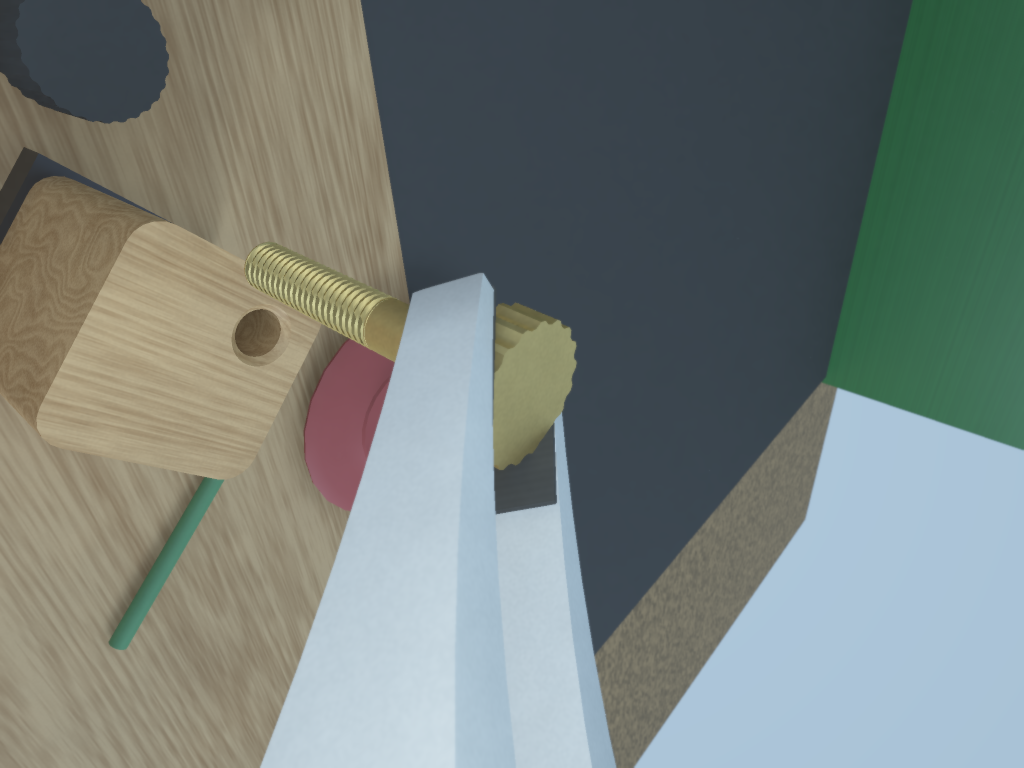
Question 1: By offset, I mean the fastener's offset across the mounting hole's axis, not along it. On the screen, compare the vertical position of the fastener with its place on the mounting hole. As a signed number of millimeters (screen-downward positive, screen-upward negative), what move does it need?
+16 mm

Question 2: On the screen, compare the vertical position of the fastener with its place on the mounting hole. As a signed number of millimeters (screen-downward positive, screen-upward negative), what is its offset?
-16 mm

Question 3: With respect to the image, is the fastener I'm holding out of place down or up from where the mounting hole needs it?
up

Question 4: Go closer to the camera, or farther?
Farther.

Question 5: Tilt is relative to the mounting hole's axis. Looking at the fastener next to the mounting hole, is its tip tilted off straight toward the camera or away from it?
Its tip is tilted off toward the camera.

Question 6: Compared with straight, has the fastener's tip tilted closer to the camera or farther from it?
Closer to the camera.
